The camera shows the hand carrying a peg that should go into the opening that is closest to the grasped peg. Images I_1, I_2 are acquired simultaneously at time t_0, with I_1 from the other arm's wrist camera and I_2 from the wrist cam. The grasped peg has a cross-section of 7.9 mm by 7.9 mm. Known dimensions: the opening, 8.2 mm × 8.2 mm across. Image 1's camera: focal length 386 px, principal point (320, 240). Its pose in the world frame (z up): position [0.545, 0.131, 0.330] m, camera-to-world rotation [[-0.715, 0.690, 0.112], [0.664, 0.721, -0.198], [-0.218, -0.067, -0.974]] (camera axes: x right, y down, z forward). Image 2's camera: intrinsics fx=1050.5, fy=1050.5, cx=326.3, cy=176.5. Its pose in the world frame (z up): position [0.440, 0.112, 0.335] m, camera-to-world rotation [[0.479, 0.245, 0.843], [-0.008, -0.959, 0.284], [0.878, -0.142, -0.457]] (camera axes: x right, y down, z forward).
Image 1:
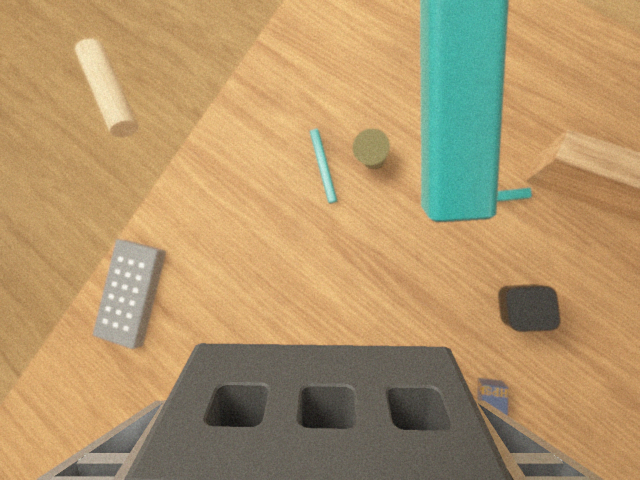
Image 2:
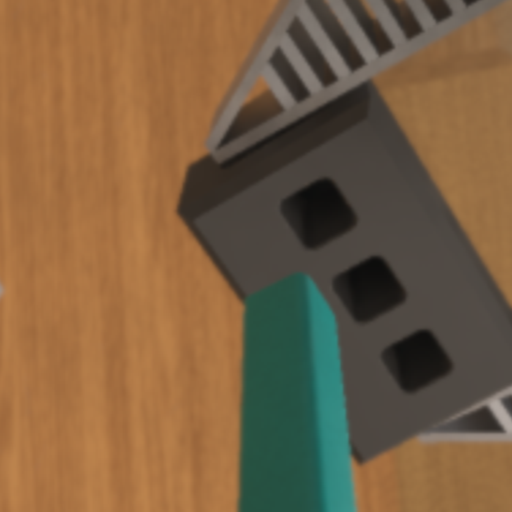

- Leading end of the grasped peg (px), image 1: (456, 213)
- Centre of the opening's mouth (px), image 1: (417, 405)
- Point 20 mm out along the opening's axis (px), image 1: (431, 284)
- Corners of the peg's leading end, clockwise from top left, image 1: (423, 208), (476, 204), (494, 219), (433, 223)
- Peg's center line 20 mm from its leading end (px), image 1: (460, 38)
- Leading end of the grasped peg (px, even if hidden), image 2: (289, 309)
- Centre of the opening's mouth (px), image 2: (317, 214)
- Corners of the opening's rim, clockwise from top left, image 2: (274, 205), (327, 174), (359, 223), (307, 252)
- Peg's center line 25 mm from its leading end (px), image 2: (296, 472)
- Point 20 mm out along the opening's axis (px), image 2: (322, 281)
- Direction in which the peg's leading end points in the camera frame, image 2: [-0.06, -0.44, 0.90]
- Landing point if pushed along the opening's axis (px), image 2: (288, 206)
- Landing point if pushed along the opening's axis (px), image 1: (432, 393)
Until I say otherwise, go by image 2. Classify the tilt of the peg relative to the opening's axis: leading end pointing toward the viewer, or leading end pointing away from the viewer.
Toward
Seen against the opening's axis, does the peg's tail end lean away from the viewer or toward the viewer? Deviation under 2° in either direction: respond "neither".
Away
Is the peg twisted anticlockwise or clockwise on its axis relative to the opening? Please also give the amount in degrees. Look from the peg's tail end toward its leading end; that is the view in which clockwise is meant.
Clockwise, 3°
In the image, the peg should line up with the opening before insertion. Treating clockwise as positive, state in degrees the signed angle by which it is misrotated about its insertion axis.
+3°
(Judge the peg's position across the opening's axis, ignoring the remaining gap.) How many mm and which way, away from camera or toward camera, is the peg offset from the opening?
1.2 mm toward the camera.
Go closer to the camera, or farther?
Farther.
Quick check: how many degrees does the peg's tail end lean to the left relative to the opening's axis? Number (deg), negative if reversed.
-1
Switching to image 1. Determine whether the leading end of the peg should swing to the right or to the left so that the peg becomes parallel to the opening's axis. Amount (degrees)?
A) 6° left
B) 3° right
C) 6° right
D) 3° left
A
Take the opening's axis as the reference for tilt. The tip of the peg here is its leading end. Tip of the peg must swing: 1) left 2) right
1
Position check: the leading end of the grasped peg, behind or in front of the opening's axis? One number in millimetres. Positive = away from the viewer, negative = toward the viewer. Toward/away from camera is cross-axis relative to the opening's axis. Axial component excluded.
+3.4
